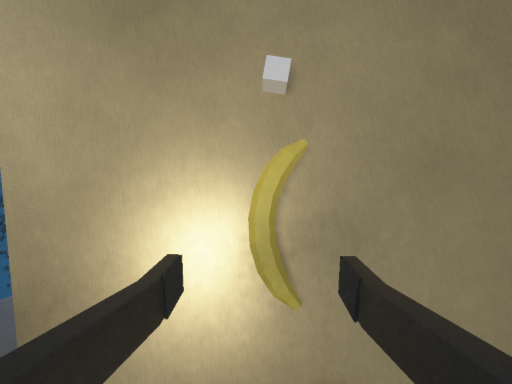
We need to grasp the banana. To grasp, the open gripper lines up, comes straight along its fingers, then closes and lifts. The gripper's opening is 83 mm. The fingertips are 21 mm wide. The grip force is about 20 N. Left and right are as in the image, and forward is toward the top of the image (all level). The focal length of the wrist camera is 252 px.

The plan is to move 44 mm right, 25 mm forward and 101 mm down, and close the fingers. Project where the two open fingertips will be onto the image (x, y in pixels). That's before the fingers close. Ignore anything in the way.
(263, 223) and (352, 224)

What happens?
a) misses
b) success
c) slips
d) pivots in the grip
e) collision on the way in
e

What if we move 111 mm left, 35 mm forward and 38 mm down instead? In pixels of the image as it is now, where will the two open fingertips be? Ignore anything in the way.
(45, 210) and (161, 211)

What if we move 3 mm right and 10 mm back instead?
(188, 291) and (345, 293)

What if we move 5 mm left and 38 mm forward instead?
(175, 202) and (326, 203)

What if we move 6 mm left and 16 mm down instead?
(182, 267) and (321, 268)

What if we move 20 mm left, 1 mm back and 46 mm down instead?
(175, 261) and (291, 263)

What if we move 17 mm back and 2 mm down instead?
(182, 305) and (337, 307)

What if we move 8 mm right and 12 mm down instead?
(202, 268) and (346, 270)

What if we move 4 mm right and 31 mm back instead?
(188, 333) and (348, 336)
